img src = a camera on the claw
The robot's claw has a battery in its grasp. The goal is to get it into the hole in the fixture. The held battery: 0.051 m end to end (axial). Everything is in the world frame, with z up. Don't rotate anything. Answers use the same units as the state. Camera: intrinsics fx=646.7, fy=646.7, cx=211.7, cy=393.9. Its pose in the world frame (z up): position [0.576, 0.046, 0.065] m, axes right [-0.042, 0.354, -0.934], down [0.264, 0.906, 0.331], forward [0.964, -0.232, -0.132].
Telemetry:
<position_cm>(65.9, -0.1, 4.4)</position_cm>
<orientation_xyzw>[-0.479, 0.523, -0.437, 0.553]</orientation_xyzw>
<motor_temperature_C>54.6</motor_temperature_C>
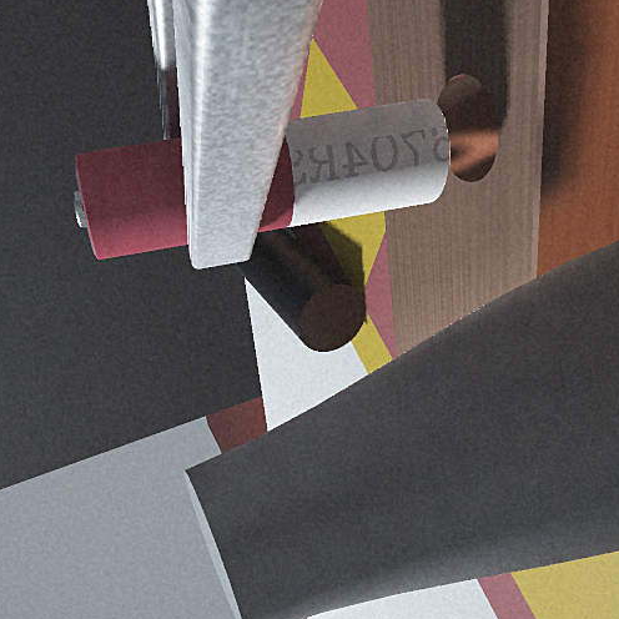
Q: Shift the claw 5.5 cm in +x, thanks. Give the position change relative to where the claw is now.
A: (5.5, 0.0, 0.0)
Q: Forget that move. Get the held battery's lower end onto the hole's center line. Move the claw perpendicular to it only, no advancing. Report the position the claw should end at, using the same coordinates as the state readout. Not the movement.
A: (66.0, -0.3, 4.4)
